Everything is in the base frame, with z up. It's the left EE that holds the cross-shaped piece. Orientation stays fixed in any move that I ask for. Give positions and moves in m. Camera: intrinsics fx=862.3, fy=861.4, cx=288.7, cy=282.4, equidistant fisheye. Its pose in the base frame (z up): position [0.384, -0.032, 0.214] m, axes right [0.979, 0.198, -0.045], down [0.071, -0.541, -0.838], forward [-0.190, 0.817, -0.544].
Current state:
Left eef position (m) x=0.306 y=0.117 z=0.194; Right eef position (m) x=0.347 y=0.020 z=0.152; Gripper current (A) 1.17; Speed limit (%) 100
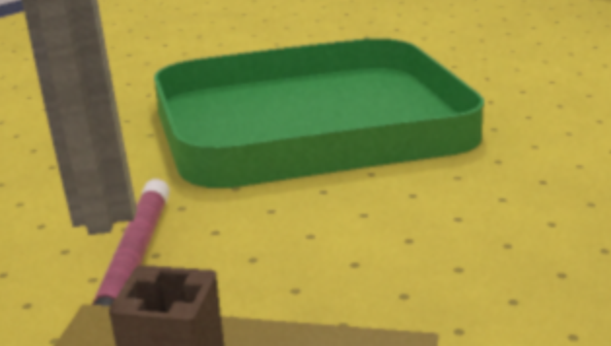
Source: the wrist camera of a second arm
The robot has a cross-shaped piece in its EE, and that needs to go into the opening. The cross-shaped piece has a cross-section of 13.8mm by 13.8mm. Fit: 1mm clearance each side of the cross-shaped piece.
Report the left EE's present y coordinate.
0.117
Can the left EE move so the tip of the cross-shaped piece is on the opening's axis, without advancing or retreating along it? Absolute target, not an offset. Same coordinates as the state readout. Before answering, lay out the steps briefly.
Now at x=0.306 y=0.117 z=0.194
Move by x=0.012 y=-0.001 z=0.000
x: 0.306 + 0.012 = 0.318
y: 0.117 - 0.001 = 0.116
z: 0.194 + 0.000 = 0.194
Answer: x=0.318 y=0.116 z=0.194
